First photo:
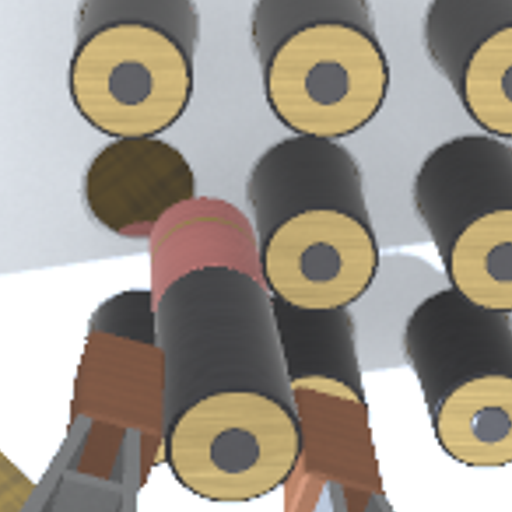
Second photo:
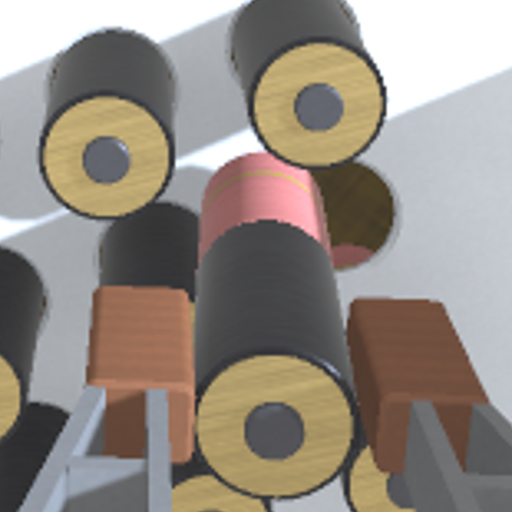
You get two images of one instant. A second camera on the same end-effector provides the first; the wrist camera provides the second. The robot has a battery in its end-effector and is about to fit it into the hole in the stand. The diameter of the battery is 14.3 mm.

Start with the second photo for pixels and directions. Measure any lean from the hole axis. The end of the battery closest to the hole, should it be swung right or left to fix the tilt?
It should be swung left.
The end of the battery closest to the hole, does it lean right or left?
It leans right.
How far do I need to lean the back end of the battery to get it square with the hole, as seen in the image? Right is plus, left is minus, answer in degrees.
3.3°
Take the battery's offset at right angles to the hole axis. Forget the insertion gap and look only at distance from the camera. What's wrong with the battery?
Too close to the camera.
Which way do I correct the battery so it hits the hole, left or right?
right
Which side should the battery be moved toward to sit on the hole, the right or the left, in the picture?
right
